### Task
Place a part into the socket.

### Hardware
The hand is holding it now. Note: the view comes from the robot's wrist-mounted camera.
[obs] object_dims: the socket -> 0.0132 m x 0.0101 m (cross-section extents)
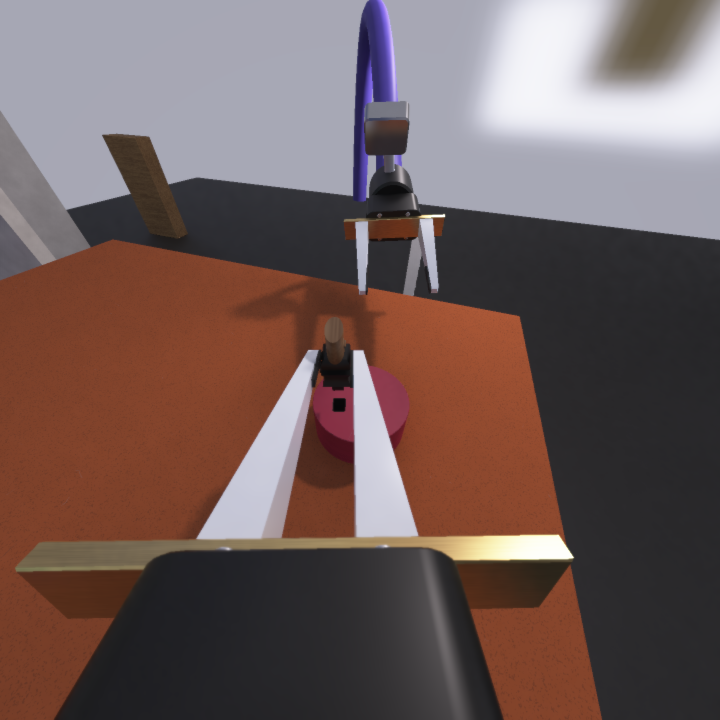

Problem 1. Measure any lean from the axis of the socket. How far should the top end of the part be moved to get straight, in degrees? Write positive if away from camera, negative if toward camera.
+5°

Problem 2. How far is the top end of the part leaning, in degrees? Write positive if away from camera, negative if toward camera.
-5°

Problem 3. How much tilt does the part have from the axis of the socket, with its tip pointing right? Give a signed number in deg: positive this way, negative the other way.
2

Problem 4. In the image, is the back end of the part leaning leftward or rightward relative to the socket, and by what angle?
Leftward, 2°

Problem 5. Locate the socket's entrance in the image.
[339, 404]

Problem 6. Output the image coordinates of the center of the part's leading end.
[338, 384]

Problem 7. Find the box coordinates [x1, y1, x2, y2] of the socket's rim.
[332, 398, 345, 411]

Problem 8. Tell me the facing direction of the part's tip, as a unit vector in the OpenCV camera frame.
[-0.01, 0.65, 0.76]

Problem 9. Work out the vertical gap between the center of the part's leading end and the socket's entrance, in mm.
25.4 mm

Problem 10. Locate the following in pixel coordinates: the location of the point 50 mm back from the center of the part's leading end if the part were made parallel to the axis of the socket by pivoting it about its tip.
[336, 332]

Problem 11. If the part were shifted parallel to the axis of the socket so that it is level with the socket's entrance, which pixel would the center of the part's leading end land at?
[339, 404]
